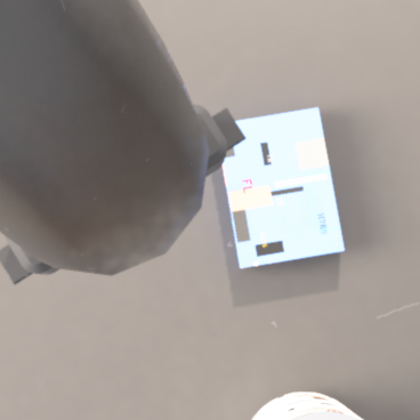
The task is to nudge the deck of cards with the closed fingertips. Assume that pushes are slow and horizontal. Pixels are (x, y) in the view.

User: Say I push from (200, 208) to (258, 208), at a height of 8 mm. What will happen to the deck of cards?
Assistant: It slides, and turns counterclockwise by about 15° (seen from above).

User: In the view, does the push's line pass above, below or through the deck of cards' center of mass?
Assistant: Below it

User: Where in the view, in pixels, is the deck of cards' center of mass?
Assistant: (279, 188)

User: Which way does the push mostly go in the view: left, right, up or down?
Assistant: right
